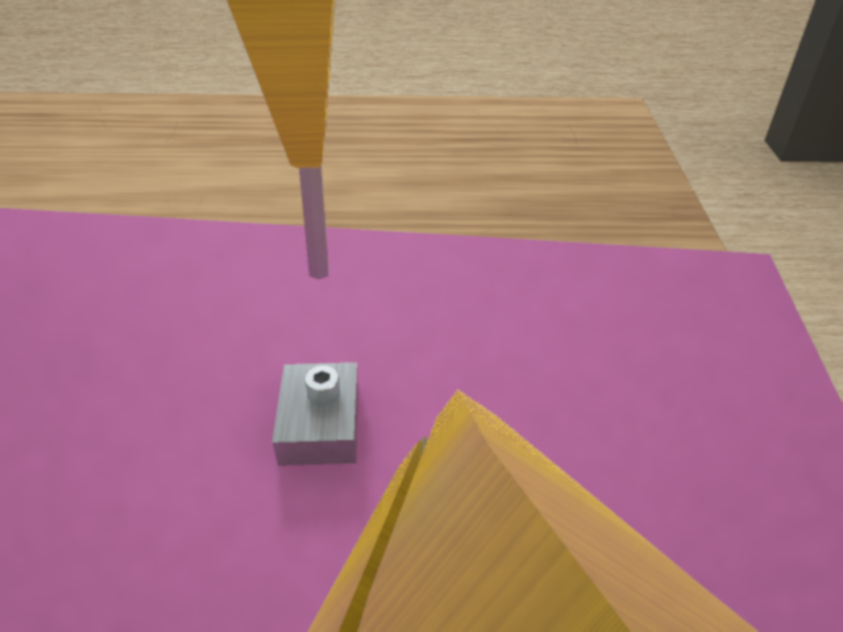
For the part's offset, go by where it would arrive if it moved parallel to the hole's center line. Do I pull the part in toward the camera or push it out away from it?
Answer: Push it out away from the camera, 1.4 mm.

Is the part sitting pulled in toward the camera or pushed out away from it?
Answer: Pulled in toward the camera, 1.4 mm.

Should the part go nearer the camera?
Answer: No

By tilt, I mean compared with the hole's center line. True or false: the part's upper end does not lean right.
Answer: false

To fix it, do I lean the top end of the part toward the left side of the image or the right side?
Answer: Left side

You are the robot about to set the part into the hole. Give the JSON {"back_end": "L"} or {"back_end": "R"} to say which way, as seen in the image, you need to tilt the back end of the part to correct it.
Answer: {"back_end": "L"}

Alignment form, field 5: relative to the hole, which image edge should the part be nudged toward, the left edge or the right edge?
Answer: Left edge
